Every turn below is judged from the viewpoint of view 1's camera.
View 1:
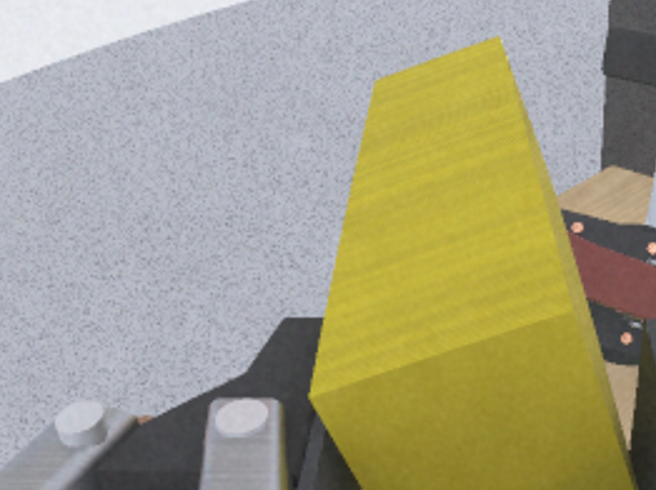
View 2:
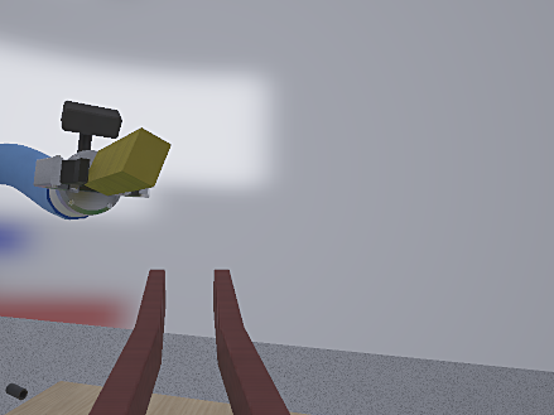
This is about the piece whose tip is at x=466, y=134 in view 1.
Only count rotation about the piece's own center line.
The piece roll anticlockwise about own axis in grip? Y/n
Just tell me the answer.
yes
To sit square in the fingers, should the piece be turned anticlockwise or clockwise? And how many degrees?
19° clockwise
